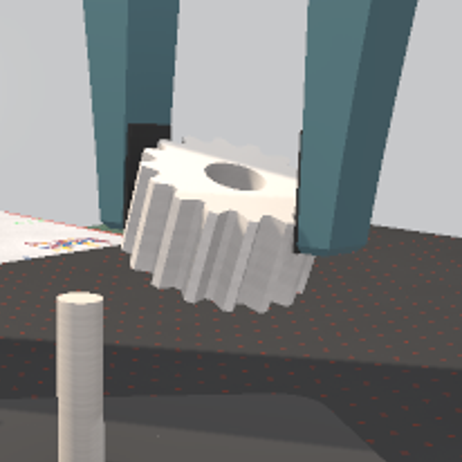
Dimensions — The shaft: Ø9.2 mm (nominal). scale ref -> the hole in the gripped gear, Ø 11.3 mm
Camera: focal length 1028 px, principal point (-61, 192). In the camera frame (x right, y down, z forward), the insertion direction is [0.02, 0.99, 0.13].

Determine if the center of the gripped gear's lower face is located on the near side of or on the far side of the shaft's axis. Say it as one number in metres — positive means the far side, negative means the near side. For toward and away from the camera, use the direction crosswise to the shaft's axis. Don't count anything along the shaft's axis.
-0.002

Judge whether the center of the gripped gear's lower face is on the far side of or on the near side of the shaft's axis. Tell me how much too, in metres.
Near side, 0.002 m

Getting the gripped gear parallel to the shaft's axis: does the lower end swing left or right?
Right

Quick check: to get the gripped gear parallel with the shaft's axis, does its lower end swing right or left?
Right

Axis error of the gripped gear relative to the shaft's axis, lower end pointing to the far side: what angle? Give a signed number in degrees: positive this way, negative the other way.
18

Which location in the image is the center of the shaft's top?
(79, 297)

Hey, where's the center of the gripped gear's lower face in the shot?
(211, 261)

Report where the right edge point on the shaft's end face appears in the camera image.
(103, 298)

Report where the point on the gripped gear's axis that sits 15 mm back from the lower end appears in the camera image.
(230, 191)

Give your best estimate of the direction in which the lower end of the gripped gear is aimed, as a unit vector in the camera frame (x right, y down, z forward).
[-0.12, 0.88, 0.46]

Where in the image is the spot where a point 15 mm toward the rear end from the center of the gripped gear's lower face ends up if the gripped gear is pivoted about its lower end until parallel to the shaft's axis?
(212, 183)

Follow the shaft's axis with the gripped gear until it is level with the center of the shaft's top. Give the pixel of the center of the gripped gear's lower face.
(211, 303)
